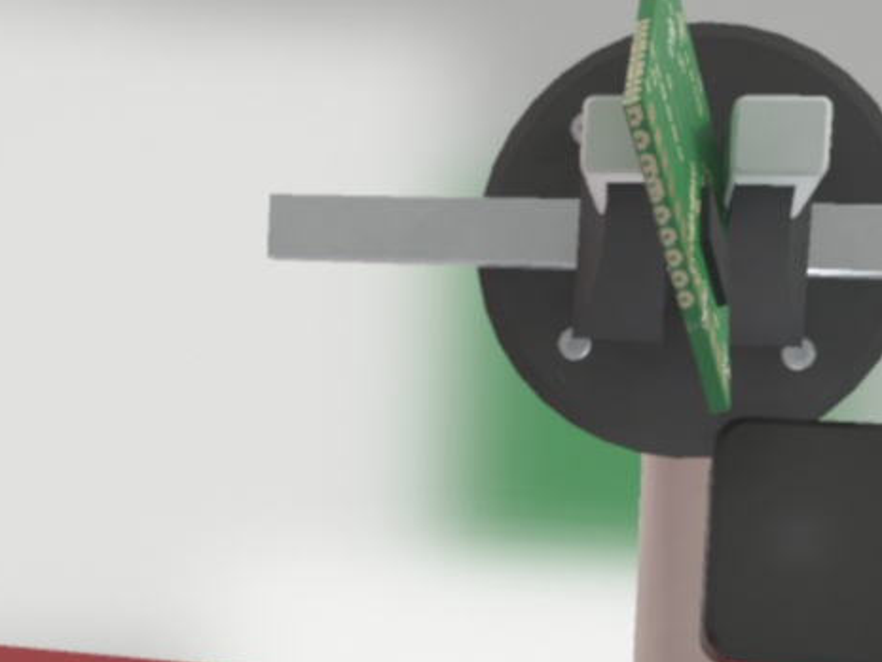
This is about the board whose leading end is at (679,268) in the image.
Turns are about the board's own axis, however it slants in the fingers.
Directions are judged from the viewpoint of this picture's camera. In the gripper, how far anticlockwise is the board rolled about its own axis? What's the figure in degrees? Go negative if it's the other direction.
17.2
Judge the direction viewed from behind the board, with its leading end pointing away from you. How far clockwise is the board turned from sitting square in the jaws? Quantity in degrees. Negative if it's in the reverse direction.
17.2
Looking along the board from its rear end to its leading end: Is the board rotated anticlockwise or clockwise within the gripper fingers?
Clockwise
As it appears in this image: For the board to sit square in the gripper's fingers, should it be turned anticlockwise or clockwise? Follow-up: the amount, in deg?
17.2° clockwise
